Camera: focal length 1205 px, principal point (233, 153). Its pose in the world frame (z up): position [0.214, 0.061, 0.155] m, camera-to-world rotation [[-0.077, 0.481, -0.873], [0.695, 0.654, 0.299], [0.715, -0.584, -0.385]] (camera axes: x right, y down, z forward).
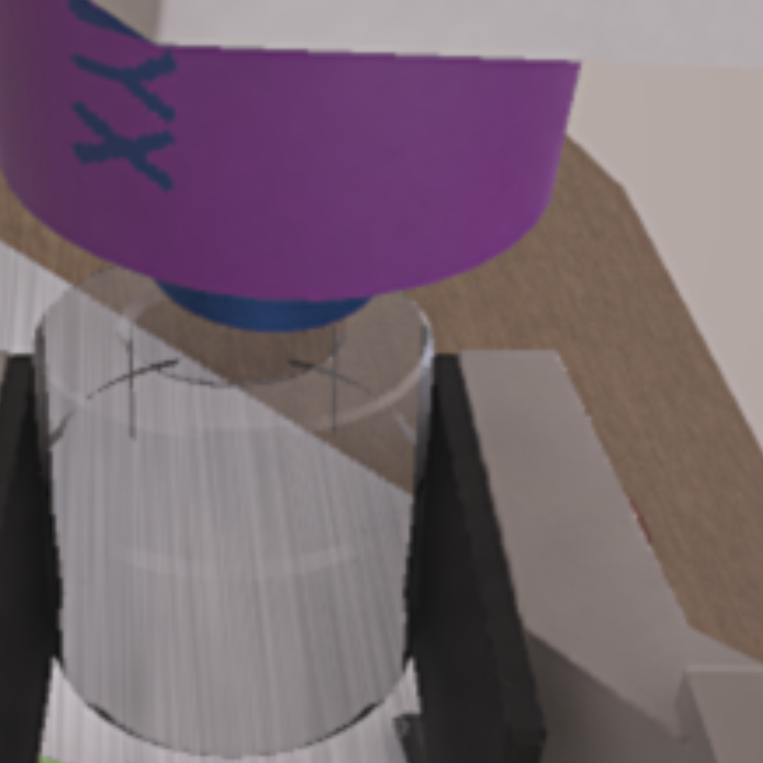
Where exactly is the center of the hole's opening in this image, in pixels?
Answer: (233, 323)

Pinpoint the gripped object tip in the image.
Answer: (265, 256)

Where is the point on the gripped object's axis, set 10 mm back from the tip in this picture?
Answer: (278, 84)

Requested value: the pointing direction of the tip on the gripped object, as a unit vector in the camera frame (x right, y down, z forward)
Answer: [-0.05, 0.86, 0.51]

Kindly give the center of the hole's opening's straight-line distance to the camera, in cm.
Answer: 7.8 cm

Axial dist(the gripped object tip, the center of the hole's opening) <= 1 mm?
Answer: No

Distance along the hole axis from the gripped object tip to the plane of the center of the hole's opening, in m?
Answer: 0.0104 m

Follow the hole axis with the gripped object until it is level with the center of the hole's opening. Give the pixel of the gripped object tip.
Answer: (264, 430)

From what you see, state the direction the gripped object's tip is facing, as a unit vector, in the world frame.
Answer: [-0.03, 0.68, -0.73]

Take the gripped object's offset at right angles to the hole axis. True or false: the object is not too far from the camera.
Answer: True

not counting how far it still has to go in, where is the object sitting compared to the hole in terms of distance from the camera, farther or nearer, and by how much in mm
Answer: nearer, 12.4 mm

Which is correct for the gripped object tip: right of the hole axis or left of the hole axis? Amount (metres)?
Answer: Right, 0.0018 m

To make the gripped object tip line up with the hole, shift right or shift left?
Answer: Left

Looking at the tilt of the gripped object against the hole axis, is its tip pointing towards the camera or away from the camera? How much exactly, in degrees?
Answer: Away, 11 degrees

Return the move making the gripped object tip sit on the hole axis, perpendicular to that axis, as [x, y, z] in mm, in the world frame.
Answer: [-12.1, -0.4, -3.3]

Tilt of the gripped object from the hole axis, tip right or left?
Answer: Left

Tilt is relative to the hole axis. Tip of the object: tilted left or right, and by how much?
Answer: Left by 3°

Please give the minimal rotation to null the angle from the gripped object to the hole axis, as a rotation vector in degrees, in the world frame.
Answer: [4, -8, -8]
